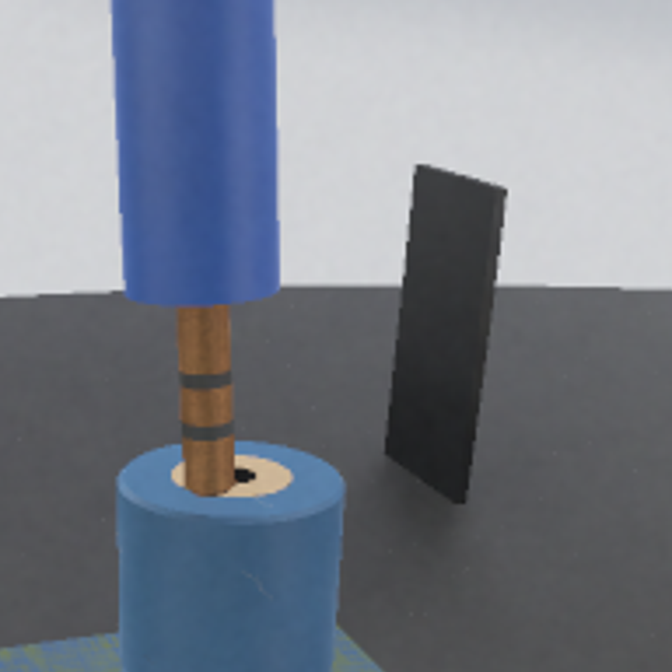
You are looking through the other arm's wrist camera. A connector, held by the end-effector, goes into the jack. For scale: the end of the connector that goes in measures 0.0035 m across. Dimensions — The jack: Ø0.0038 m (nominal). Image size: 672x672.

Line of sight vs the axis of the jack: 70°
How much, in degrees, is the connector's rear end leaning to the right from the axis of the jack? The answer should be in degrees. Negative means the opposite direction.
-4
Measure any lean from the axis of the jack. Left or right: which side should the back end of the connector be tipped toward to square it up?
Right
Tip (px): (210, 491)
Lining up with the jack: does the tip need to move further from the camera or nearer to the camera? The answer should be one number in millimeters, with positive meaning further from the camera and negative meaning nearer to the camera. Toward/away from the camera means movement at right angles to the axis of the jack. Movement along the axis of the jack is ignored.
8
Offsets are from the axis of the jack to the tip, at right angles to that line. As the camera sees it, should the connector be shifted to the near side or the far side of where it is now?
the far side
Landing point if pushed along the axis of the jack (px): (209, 517)
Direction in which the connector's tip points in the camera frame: [0.02, 0.89, 0.45]
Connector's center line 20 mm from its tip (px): (198, 198)
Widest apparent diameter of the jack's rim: 50 px
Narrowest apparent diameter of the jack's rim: 18 px
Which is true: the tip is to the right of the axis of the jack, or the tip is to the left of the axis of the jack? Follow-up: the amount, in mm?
2 mm left
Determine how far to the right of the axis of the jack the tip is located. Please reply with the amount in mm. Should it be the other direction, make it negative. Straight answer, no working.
-2
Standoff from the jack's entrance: 2 mm
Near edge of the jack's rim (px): (231, 484)
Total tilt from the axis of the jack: 4°
